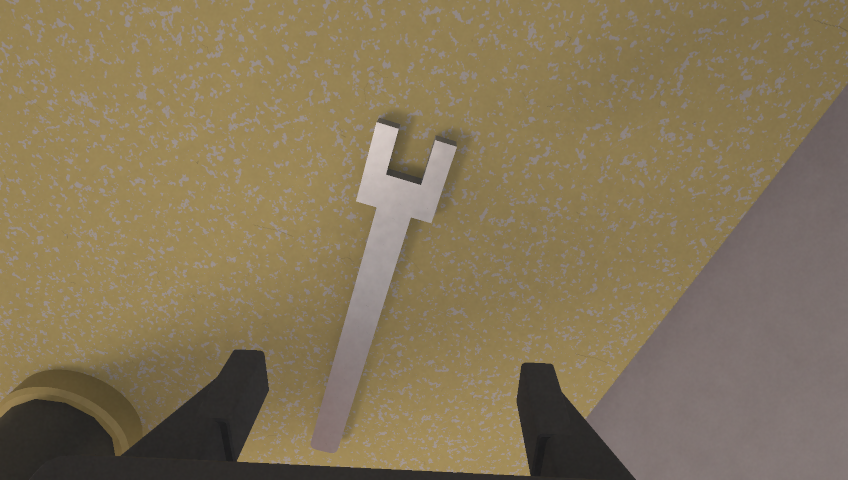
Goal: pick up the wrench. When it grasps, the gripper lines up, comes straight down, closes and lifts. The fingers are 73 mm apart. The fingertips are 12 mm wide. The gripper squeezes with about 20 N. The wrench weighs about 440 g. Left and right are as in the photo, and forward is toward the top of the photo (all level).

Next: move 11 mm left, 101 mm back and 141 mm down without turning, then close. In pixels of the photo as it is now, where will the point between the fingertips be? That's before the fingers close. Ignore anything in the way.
[398, 354]

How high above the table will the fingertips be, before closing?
6 mm

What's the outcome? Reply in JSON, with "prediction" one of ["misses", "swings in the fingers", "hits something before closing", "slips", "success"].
{"prediction": "hits something before closing"}

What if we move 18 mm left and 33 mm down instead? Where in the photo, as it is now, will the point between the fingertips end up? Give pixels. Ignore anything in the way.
[349, 313]

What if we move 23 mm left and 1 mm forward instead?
[314, 373]

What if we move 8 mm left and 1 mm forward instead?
[366, 374]

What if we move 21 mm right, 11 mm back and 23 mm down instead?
[461, 359]

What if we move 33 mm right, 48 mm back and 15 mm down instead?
[491, 459]

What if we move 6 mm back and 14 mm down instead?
[396, 360]

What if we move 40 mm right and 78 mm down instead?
[501, 257]

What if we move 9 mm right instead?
[422, 376]
